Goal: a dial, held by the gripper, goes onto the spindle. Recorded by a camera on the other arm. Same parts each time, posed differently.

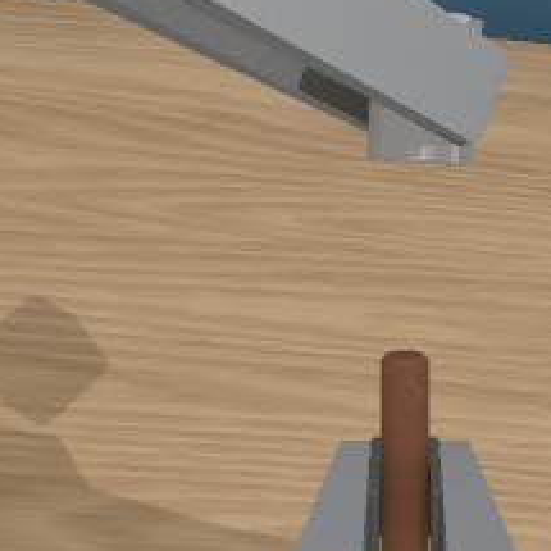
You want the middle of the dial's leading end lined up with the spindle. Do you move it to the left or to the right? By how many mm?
left, 2.1 mm

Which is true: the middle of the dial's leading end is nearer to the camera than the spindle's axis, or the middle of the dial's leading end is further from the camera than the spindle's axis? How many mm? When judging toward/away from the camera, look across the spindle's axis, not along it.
further, 8.0 mm

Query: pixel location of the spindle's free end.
(404, 353)

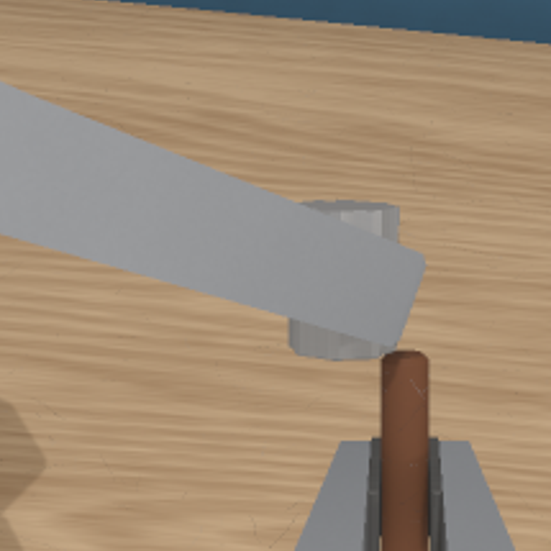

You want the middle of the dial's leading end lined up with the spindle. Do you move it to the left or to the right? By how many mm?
right, 9.3 mm

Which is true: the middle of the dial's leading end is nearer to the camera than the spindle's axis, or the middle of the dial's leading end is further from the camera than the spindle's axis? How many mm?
nearer, 3.0 mm

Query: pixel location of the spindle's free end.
(404, 353)

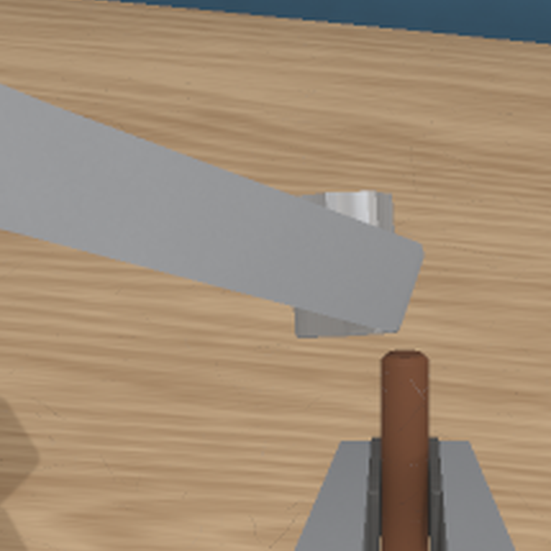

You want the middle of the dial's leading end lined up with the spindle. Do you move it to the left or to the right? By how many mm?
right, 8.6 mm

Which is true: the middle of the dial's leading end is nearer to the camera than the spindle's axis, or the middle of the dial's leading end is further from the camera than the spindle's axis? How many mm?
further, 4.0 mm

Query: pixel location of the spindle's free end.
(404, 353)

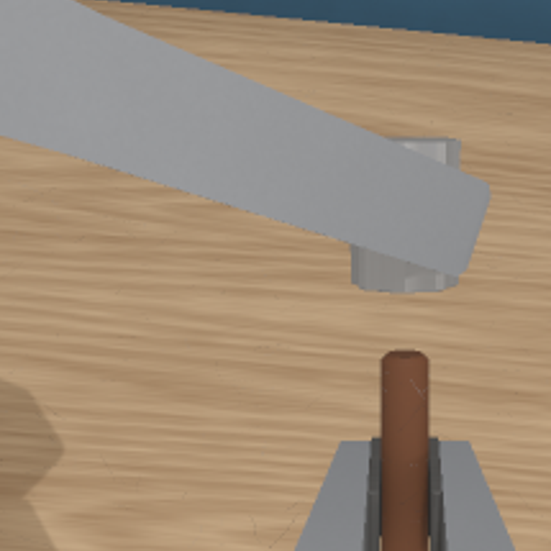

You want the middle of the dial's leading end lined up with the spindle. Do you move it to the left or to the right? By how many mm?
0.0 mm

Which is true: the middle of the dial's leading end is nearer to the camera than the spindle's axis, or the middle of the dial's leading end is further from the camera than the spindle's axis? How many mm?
0.0 mm

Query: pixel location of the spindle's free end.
(404, 353)

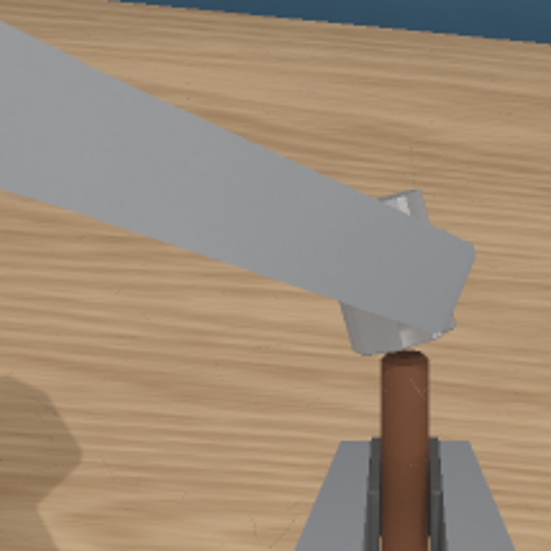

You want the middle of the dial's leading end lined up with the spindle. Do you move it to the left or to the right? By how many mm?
0.0 mm

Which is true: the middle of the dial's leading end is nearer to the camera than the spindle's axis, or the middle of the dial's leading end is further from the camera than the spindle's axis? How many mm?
0.0 mm

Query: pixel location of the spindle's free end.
(404, 353)

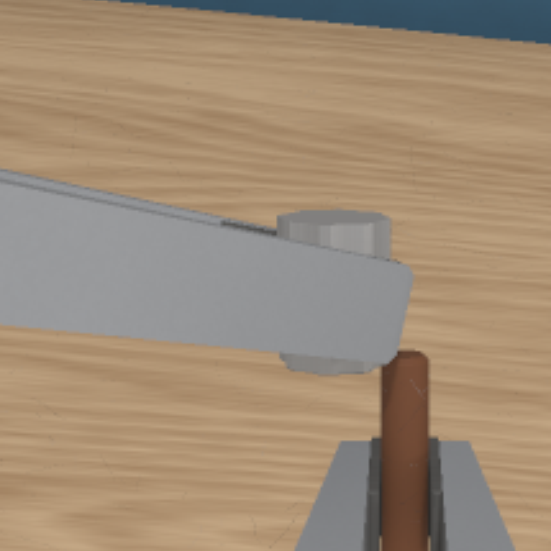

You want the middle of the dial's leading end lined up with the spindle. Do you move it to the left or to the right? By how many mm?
right, 10.3 mm

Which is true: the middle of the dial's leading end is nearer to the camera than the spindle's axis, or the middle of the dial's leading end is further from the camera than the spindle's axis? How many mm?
nearer, 5.5 mm

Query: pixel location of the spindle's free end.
(404, 353)

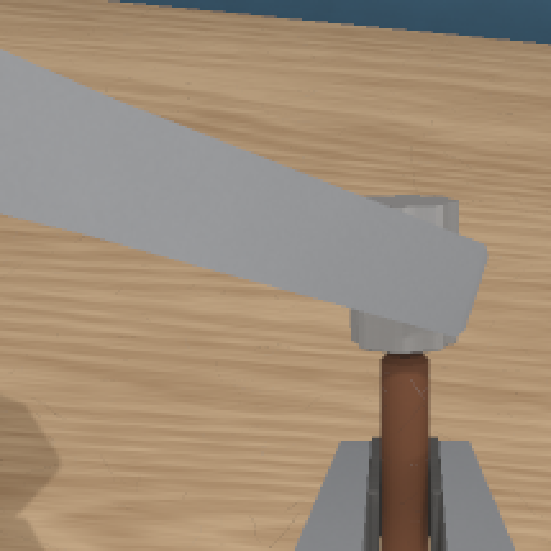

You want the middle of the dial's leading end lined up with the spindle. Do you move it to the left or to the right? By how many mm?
right, 0.1 mm

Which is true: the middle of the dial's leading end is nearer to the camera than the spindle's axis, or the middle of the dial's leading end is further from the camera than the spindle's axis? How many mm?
nearer, 0.1 mm

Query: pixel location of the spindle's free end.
(404, 353)

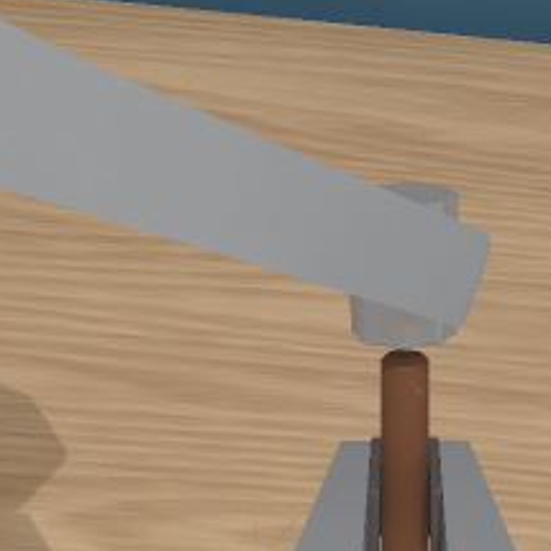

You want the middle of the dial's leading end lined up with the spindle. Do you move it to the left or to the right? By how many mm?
right, 0.1 mm

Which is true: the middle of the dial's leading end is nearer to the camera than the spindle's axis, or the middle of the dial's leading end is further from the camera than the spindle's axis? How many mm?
further, 0.1 mm

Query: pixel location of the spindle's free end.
(404, 353)
